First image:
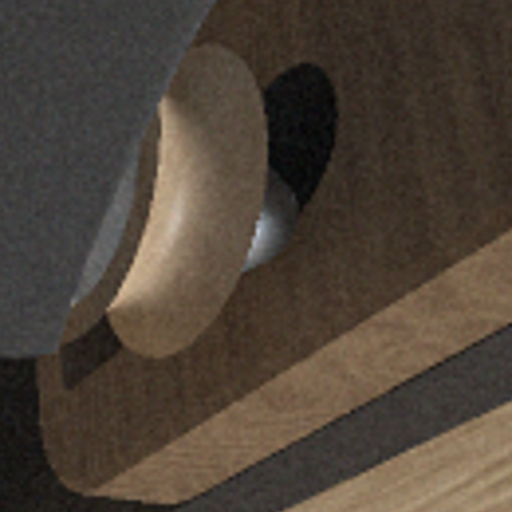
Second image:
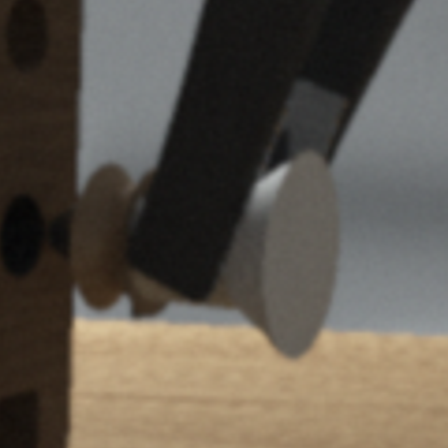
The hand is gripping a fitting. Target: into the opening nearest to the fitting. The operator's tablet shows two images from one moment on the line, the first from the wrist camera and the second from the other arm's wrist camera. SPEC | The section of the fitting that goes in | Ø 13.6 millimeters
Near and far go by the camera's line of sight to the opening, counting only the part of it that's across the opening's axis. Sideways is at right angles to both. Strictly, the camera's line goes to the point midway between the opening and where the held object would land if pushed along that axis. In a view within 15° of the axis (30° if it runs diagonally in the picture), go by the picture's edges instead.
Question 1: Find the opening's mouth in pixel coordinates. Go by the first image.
[283, 147]
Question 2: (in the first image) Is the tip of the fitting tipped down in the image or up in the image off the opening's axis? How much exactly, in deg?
2° up
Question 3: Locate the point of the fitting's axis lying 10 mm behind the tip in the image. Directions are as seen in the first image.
[181, 205]
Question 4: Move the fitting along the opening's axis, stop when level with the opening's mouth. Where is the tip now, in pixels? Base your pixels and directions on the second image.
[46, 231]
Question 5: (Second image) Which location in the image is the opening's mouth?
[22, 236]
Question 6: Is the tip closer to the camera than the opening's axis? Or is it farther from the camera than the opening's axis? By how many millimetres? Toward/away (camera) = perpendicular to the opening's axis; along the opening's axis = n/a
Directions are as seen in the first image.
5.2 mm closer
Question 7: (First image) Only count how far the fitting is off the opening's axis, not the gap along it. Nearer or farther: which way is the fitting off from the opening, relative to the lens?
Nearer
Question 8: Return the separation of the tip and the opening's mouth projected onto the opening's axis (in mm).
1.9
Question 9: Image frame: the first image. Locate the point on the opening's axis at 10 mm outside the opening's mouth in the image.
[190, 126]
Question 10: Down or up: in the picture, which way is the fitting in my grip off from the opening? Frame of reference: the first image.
down
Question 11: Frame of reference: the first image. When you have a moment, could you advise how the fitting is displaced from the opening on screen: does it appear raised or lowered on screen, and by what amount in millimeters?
Lowered, 6.5 mm
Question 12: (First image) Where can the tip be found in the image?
[276, 222]
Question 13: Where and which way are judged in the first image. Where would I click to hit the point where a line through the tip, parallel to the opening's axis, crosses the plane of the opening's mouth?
[293, 226]
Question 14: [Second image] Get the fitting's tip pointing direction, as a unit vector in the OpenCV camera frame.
[-0.84, -0.08, 0.53]
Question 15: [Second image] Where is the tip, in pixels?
[55, 232]
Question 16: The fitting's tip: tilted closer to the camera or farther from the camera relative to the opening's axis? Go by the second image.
closer
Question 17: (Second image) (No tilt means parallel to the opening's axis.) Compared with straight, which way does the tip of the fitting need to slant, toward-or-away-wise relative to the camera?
Away from the camera
